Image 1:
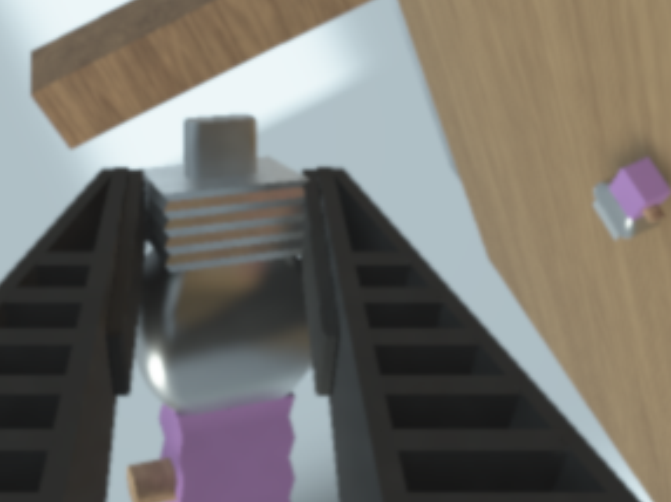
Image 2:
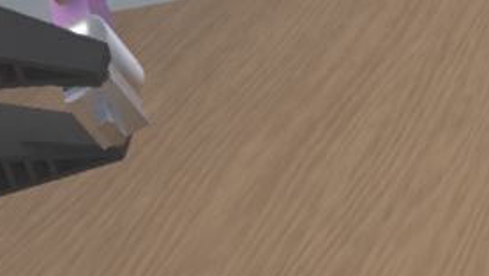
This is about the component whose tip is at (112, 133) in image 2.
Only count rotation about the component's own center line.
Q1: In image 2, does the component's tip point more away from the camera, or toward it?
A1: Toward
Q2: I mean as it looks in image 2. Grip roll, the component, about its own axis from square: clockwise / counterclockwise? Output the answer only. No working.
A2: Counterclockwise
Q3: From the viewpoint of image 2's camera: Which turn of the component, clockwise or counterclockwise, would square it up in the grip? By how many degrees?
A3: Clockwise, 18 degrees
